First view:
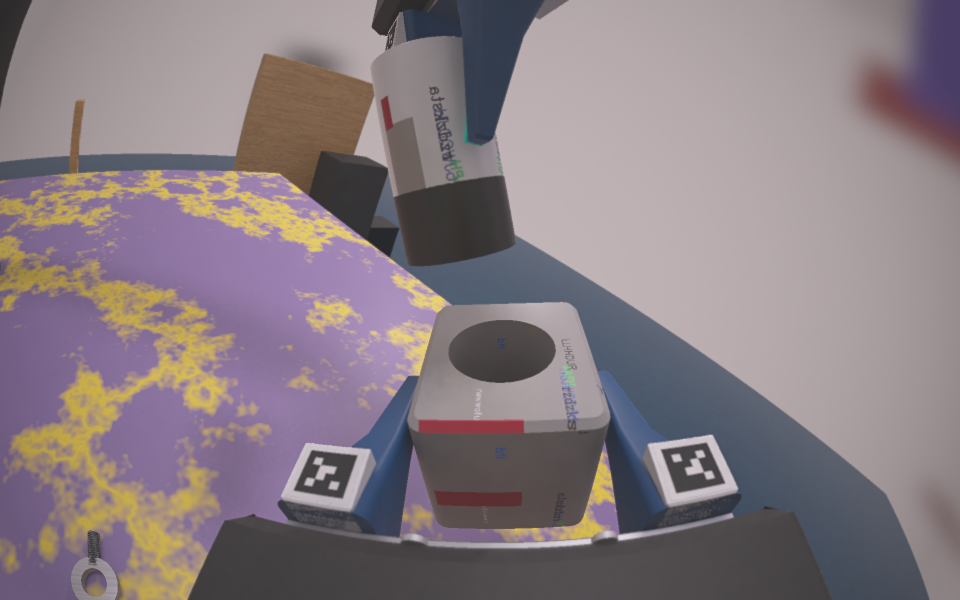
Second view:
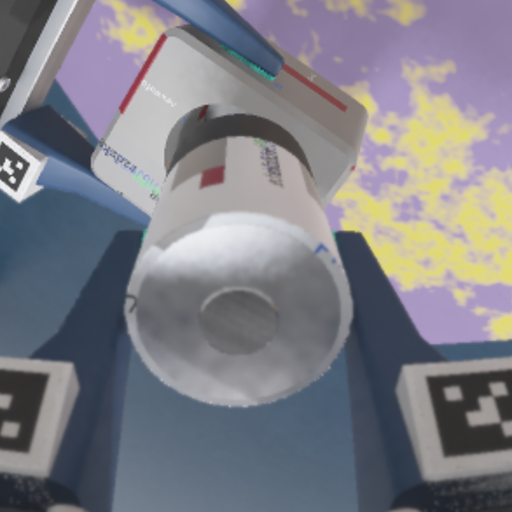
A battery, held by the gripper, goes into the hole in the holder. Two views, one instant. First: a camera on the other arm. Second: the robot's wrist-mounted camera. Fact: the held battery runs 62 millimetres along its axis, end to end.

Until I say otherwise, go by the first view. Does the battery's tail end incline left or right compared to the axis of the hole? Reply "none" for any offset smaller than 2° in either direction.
left
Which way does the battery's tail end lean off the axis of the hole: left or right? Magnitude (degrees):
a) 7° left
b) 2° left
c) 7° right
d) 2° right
a
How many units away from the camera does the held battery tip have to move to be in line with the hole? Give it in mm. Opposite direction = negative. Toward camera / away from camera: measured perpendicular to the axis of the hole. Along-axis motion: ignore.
-9
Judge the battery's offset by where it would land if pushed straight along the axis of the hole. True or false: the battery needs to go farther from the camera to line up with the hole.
False
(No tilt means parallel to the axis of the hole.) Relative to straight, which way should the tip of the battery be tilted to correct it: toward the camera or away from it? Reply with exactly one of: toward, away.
away
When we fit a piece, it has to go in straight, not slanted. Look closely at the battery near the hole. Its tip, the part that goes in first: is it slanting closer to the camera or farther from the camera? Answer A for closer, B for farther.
A
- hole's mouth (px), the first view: (501, 347)
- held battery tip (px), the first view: (461, 252)
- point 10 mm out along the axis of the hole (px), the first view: (500, 320)
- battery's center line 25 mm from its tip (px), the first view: (445, 170)
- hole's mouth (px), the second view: (221, 163)
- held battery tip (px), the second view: (239, 183)
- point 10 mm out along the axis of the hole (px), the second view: (210, 174)
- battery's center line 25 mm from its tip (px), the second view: (239, 224)
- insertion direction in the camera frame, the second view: [0.29, -0.22, 0.93]
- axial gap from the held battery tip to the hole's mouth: 29 mm
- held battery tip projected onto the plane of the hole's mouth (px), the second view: (266, 149)
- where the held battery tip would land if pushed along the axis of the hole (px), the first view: (468, 334)
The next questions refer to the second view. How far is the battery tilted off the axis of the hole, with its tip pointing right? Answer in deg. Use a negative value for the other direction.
-14
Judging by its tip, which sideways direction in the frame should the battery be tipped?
Right
